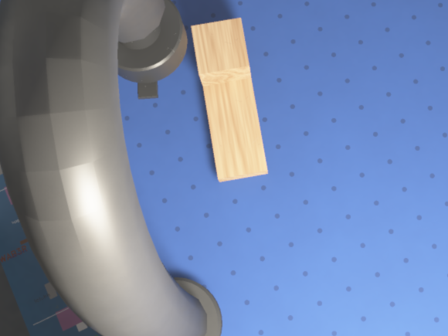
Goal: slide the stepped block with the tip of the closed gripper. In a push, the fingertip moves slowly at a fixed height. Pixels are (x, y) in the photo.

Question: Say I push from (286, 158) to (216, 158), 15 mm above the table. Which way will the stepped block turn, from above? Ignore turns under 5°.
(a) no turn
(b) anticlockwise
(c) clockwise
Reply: c

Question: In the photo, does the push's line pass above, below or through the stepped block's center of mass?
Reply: Below it

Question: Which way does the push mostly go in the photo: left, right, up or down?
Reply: left
